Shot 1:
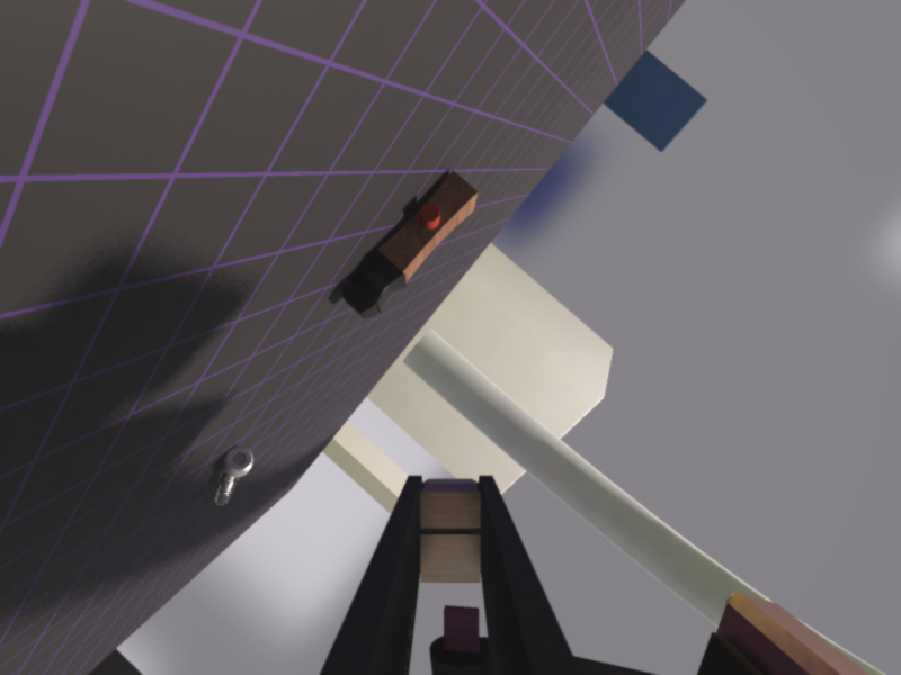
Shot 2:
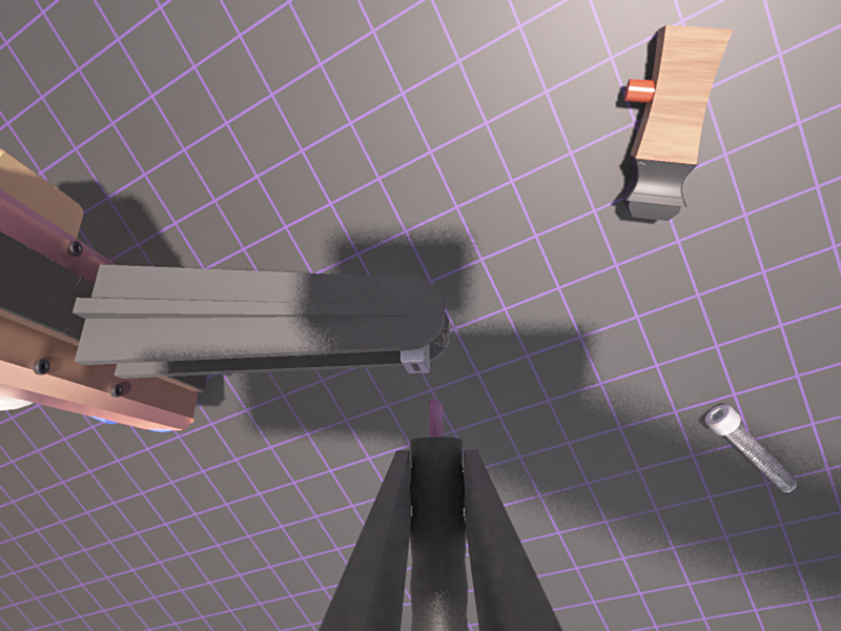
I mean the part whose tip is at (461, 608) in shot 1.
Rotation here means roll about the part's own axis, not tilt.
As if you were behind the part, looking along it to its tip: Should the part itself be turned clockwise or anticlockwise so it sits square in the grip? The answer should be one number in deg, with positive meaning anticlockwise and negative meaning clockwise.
-15

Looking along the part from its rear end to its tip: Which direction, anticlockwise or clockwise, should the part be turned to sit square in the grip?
Clockwise
